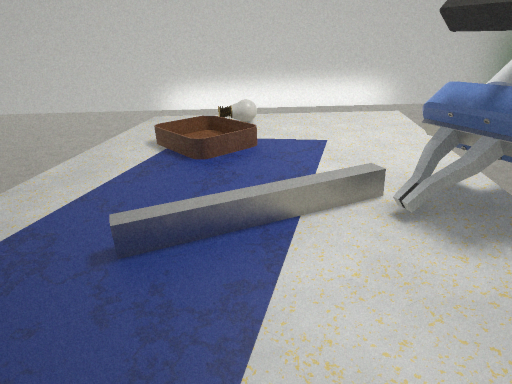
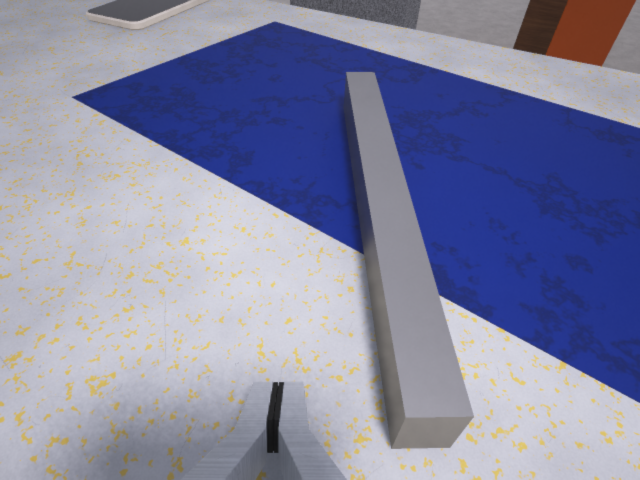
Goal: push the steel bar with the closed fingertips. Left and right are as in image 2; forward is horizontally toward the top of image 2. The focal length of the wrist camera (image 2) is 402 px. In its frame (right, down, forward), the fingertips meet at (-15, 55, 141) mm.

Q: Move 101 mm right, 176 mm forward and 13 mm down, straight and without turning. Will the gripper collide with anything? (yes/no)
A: yes

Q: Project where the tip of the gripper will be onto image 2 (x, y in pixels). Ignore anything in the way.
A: (445, 153)

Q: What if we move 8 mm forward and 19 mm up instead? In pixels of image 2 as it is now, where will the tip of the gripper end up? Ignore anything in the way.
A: (277, 349)

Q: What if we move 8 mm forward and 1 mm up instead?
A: (280, 374)

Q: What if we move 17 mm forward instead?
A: (281, 351)
